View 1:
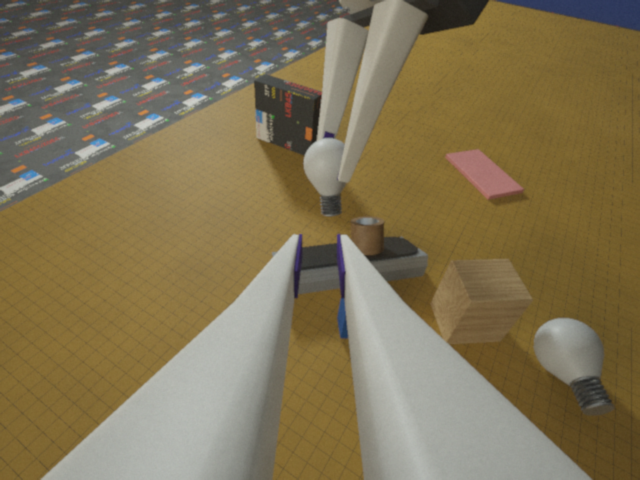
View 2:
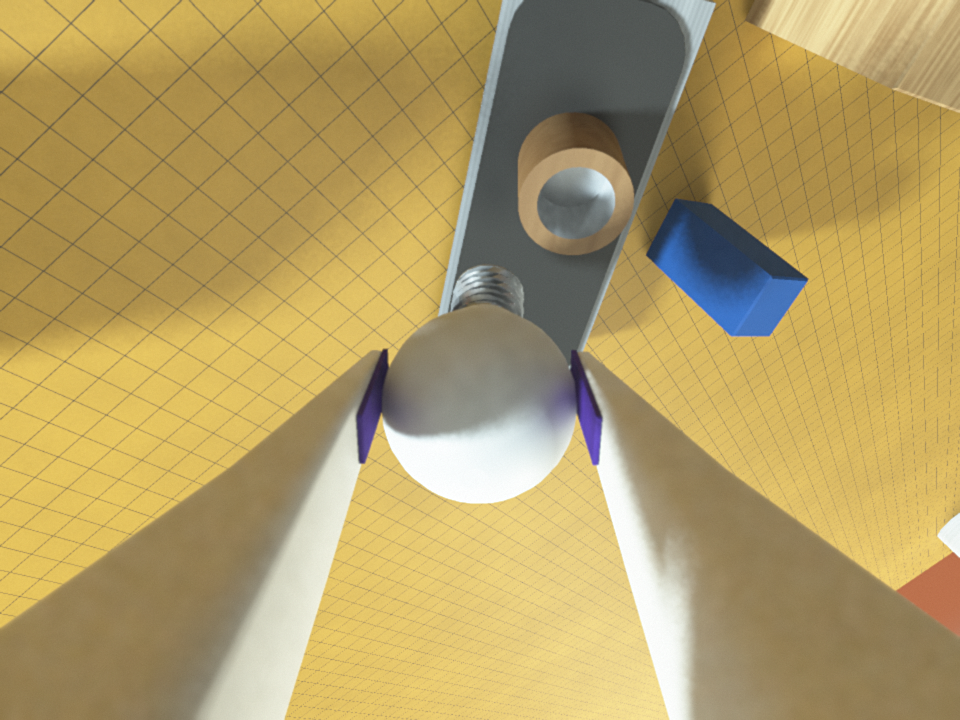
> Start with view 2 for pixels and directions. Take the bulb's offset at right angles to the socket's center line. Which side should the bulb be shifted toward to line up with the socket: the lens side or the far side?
the lens side
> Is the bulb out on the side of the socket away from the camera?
Yes
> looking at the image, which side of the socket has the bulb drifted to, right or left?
left
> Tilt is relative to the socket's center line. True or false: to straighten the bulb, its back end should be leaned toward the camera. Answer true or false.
true
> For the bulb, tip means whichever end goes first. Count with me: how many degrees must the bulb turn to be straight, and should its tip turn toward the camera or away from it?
1.5 degrees, away from the camera.
